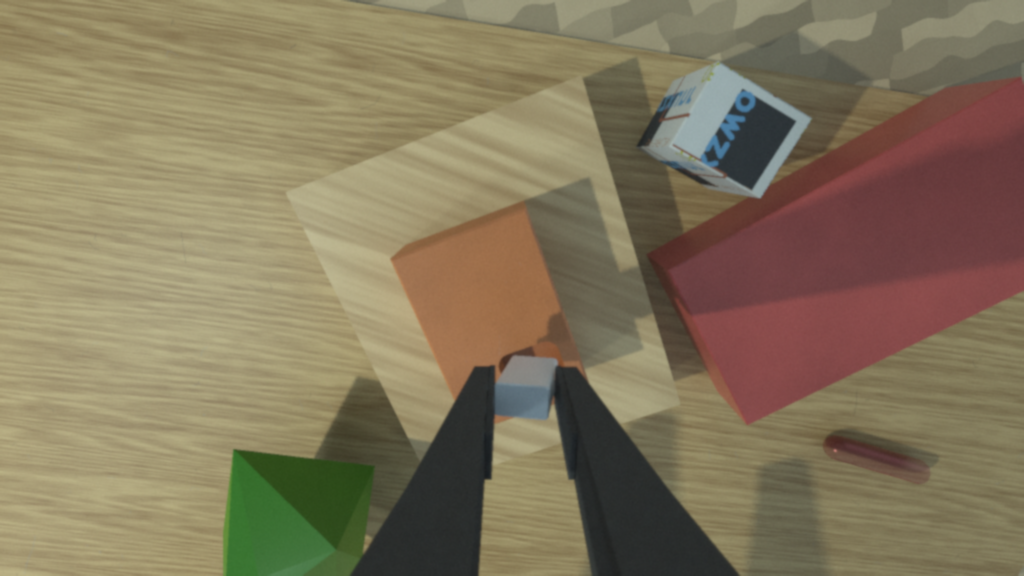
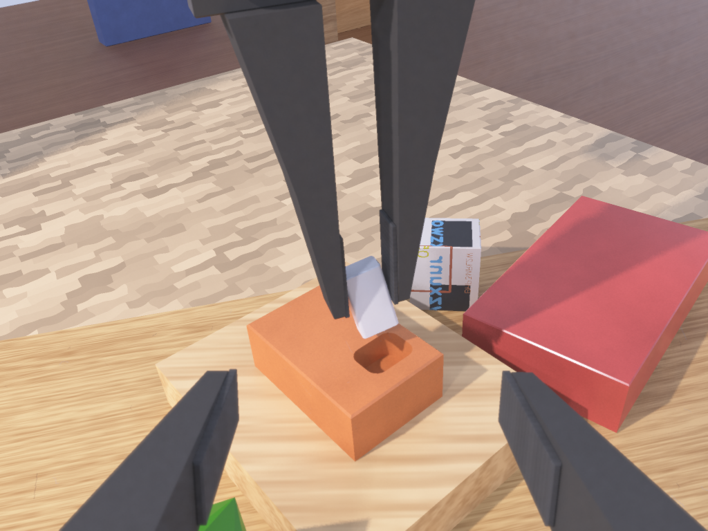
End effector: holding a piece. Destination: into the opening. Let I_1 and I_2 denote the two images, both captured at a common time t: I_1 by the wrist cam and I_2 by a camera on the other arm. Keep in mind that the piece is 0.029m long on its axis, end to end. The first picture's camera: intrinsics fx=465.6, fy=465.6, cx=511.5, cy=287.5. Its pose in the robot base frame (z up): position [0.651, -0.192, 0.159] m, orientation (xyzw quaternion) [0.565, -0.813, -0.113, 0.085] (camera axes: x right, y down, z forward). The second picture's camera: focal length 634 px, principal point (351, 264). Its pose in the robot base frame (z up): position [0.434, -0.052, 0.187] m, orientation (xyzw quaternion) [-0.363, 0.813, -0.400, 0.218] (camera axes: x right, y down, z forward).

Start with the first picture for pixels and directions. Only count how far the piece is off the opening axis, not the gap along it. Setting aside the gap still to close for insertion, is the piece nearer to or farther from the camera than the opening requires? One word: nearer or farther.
nearer

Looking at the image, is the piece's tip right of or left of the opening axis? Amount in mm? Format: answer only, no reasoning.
0.6 mm right

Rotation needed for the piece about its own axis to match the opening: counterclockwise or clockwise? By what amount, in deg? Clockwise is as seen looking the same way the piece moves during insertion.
20.9 deg counterclockwise

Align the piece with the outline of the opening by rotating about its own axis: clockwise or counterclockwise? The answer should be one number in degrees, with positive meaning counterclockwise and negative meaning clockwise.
20.9

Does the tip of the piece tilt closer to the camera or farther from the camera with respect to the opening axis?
Farther

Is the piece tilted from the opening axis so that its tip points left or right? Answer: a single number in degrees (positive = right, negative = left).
9.2

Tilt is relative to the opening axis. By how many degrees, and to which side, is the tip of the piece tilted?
9.2° to the right

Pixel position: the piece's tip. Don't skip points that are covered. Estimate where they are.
(534, 370)

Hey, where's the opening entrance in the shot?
(532, 368)

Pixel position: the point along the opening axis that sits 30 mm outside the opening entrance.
(537, 413)

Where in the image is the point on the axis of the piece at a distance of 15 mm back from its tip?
(528, 385)

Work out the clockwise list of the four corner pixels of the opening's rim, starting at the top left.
(494, 358), (554, 337), (569, 378), (510, 398)

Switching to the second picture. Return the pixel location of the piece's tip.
(378, 326)

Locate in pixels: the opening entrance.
(383, 352)

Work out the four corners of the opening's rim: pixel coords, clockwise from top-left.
(348, 355), (389, 329), (417, 349), (375, 377)

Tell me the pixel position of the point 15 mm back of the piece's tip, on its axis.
(368, 296)

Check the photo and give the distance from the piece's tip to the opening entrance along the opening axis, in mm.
10.6

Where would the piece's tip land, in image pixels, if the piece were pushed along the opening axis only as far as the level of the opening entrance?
(379, 345)

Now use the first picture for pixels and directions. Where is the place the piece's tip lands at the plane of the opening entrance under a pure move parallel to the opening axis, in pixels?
(532, 357)

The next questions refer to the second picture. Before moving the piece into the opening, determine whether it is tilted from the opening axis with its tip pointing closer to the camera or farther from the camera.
Closer

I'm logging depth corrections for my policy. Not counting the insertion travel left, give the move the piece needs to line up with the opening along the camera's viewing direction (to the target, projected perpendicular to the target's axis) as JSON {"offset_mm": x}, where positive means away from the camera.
{"offset_mm": -4.2}

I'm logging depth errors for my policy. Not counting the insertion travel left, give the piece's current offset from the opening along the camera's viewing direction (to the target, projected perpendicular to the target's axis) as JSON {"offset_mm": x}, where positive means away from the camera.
{"offset_mm": 4.2}
